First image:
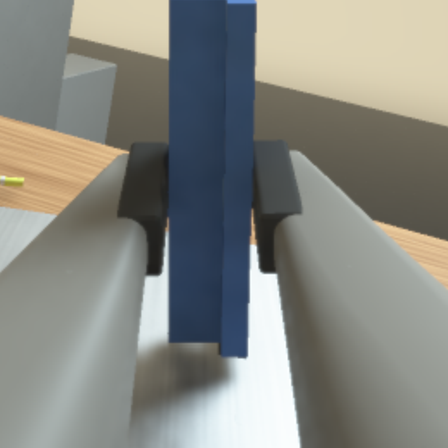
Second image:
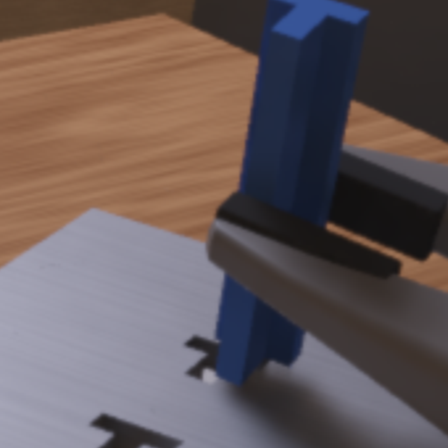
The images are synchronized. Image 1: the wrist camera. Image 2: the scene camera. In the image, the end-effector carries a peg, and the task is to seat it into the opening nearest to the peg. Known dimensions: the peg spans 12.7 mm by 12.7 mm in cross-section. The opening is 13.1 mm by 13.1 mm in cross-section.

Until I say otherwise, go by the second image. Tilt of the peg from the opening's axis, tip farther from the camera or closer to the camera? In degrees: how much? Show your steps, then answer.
If it were straight, the peg would be seen about 63° from end-on
It's seen about 54° from end-on
Its back end leans 63 - 54 = 9° closer to the camera, so its tip points farther from the camera
So: Farther, 9°

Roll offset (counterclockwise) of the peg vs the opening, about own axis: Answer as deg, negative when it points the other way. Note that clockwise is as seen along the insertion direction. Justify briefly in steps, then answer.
Across its tip, its midline runs from (207, 345) to (284, 375)
Matched to the opening, that would run from (207, 345) to (284, 375)
So it's rolled about 0°
So: 0

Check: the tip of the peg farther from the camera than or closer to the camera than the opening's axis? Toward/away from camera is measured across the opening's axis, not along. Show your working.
The second image: tip at (245, 360), opening at (215, 362)
The first image: tip at (207, 335), opening at (206, 333)
Let g be the gap along the axis, d the offset away from the second image's camera, and s the offset to the right in the second image
s ≈ 4.4 mm
In the second image it looks 1.1 mm out along the axis: 0.89 g + 0.45 d = 1.1
In the first image it looks 0.2 mm across the axis (right is positive): 0.91 d + 0.42 s = 0.2
Solving: g = 2.2 mm, d = -1.8 mm
So: Closer
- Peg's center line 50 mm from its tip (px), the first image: (211, 36)
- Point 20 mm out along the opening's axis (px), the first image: (226, 222)
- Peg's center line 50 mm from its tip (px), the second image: (298, 58)
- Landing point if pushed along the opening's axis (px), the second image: (243, 373)
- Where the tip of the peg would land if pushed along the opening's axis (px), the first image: (205, 347)
